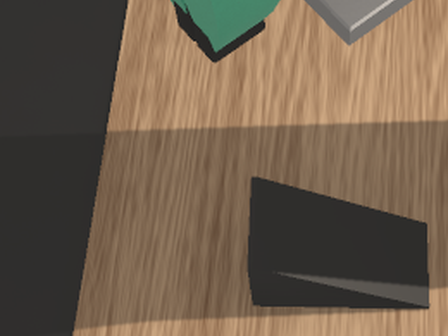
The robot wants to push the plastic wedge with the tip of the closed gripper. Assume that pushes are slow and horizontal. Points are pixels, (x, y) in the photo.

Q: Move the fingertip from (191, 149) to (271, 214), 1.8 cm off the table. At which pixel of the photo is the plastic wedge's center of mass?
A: (316, 251)

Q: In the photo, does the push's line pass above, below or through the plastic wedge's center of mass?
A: Through it

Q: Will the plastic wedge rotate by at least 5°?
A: No
